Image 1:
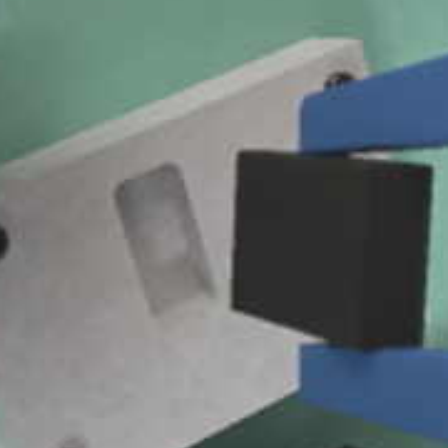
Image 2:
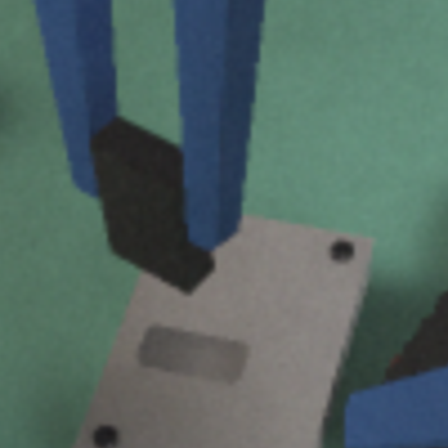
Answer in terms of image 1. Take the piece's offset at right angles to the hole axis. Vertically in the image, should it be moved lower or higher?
Lower

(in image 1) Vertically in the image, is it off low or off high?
High

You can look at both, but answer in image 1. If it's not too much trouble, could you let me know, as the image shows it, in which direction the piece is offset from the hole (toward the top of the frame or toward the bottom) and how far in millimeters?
Toward the top of the frame, 5.3 mm

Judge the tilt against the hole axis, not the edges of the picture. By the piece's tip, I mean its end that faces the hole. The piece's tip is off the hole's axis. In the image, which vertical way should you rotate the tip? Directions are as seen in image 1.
Up

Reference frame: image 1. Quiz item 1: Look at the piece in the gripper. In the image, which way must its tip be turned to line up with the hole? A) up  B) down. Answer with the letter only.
A

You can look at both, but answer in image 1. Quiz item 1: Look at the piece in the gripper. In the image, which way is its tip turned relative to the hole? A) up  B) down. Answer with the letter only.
B

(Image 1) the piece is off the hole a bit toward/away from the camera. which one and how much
toward, 1.8 mm

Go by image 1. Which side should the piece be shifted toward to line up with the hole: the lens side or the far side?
the far side

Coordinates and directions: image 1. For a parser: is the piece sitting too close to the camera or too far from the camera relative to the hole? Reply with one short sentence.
It is too close to the camera.

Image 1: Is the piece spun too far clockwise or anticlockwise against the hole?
clockwise
